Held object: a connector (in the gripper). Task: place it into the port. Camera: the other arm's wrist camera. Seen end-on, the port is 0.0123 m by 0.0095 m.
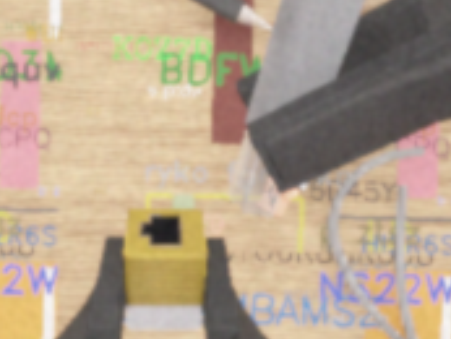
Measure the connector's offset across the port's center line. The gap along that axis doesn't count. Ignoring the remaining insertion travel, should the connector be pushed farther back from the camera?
Yes.

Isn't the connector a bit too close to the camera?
Yes

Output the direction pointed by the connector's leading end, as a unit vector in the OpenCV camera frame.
[-0.21, 0.79, 0.58]

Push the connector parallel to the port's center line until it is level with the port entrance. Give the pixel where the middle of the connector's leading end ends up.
(247, 252)

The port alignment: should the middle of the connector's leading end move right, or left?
left

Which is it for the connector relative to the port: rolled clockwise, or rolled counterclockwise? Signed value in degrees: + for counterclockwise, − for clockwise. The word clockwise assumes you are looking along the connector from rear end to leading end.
-1

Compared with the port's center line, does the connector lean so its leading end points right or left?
left

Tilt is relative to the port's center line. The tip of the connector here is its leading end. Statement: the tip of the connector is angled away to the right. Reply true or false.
false

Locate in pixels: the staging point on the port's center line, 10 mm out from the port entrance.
(166, 194)

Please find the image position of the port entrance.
(165, 229)

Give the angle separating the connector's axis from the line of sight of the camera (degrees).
60°

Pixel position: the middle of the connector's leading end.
(254, 201)
